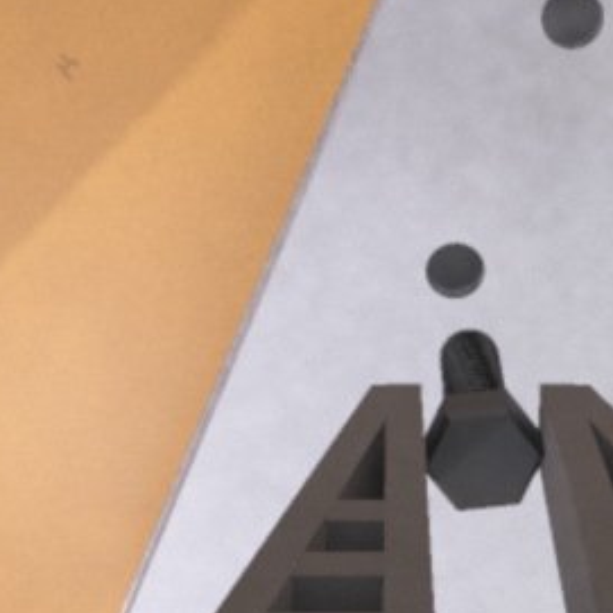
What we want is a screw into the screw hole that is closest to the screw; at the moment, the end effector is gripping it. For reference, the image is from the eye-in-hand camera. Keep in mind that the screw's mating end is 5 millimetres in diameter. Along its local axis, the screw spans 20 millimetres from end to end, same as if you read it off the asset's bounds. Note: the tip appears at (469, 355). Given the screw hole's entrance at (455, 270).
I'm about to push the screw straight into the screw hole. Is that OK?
Yes. It's lined up and straight, so guide it straight in.

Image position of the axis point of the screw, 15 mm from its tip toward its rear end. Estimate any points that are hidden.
(479, 431)

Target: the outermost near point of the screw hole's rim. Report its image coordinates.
(451, 242)

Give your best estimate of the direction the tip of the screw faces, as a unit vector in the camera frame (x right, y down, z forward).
[0.00, -0.33, 0.94]

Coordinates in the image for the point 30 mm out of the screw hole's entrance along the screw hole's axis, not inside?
(470, 393)

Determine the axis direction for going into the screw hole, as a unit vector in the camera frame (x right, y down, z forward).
[0.00, -0.33, 0.94]

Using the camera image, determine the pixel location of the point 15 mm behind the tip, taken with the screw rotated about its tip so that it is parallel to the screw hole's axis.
(479, 431)

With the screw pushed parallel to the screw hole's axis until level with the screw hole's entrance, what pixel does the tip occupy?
(457, 268)

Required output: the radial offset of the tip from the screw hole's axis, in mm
0.4 mm
